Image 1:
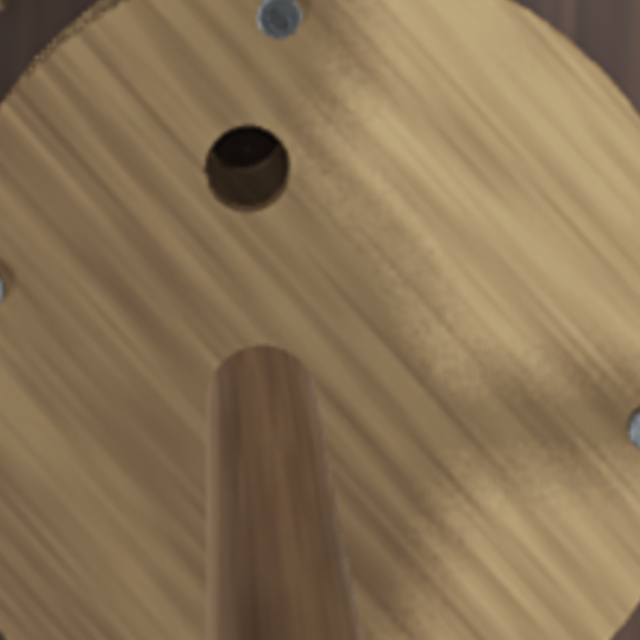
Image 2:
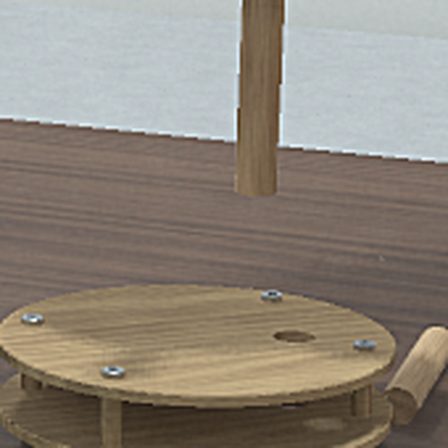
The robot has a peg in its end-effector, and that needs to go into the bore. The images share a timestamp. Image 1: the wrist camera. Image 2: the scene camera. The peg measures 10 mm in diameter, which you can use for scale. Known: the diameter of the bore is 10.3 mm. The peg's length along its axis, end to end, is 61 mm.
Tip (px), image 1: [261, 401]
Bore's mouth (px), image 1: [247, 168]
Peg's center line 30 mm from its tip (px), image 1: [281, 610]
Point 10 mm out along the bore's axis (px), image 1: [250, 194]
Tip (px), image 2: [255, 191]
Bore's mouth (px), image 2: [294, 336]
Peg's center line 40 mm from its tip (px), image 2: [262, 24]
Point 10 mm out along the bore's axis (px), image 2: [296, 296]
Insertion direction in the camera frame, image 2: [-0.03, 0.95, 0.32]
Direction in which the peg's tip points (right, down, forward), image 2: [-0.03, 0.95, 0.32]
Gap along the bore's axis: 34.8 mm
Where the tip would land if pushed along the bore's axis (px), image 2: [249, 332]
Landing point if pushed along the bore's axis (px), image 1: [248, 264]
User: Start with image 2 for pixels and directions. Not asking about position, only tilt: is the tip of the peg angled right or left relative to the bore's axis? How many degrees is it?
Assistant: 0°
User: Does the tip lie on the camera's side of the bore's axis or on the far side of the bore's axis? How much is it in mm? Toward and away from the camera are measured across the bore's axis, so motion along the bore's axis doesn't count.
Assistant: Far side, 2.5 mm
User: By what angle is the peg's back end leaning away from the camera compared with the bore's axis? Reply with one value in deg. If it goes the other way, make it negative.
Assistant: 0
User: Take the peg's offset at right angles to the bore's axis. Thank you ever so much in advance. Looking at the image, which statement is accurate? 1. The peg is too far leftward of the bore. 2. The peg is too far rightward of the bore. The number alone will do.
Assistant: 1
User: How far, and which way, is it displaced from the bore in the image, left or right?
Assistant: 10.9 mm left
